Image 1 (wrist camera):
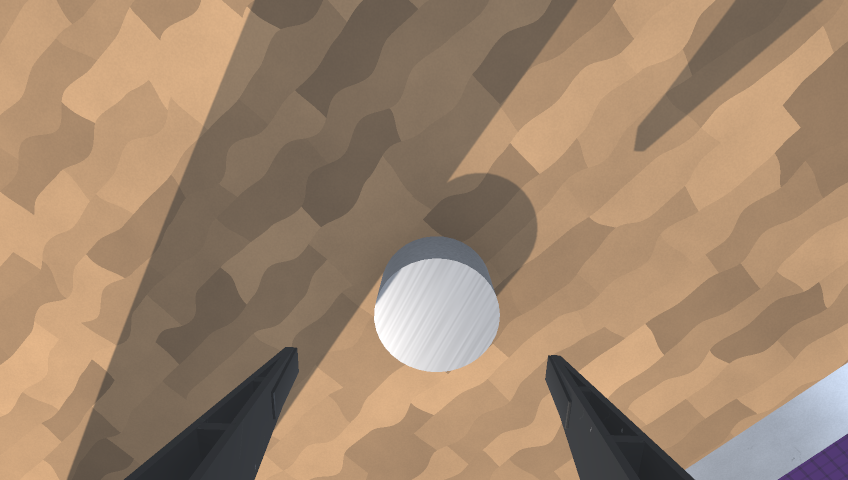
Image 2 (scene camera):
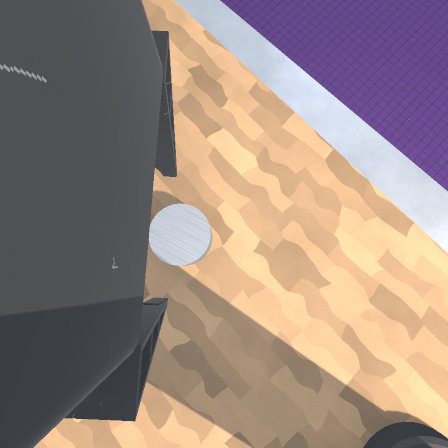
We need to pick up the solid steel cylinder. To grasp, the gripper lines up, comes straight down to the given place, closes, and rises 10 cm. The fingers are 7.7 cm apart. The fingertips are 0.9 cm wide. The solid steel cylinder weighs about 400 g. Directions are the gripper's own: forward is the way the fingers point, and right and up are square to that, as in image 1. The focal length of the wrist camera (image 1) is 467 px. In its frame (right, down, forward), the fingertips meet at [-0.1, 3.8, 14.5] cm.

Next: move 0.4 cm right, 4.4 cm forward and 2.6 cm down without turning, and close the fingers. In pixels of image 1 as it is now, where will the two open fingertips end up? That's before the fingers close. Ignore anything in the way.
[339, 357] and [524, 363]

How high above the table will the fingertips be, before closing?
2.0 cm

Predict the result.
A finger catches its edge, and pushes it aside.

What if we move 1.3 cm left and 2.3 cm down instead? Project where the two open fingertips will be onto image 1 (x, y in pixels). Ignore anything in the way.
[262, 421] and [498, 428]
